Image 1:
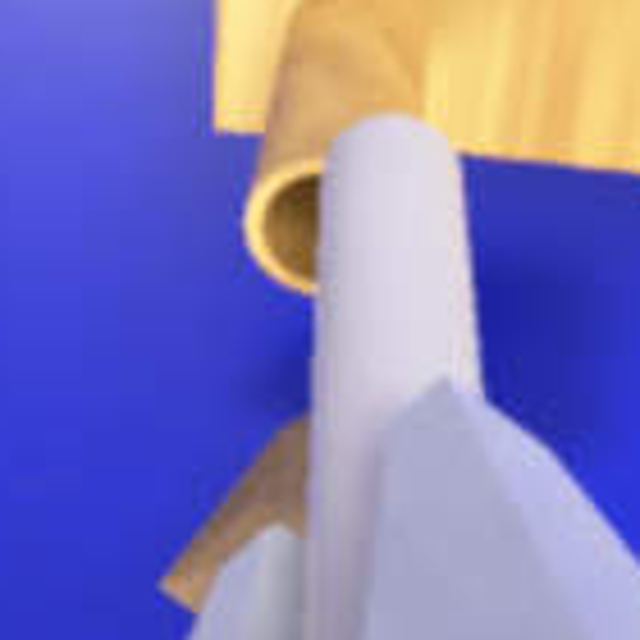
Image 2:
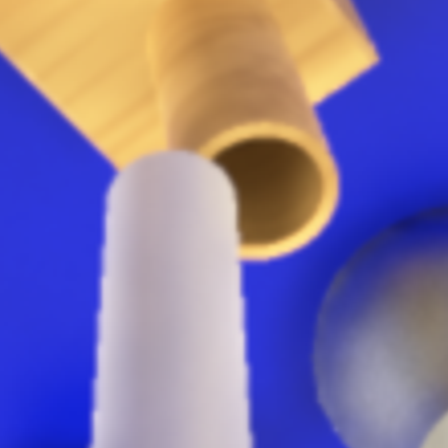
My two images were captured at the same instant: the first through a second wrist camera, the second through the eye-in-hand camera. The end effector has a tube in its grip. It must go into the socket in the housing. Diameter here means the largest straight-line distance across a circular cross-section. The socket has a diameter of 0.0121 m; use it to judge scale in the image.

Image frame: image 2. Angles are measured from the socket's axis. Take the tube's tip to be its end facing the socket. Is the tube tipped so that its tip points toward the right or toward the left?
Its tip points toward the right.
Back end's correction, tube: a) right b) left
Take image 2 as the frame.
a
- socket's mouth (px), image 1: [330, 229]
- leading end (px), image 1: [391, 176]
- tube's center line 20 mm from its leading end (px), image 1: [394, 309]
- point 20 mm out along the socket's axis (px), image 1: [309, 381]
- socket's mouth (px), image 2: [259, 192]
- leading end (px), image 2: [171, 204]
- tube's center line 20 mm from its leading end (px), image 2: [171, 336]
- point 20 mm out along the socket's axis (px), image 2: [296, 320]
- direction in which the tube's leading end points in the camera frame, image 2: [0.00, -0.72, 0.69]
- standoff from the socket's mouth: 0.8 mm
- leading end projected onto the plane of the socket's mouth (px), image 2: [170, 200]
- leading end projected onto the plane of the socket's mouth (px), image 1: [391, 171]
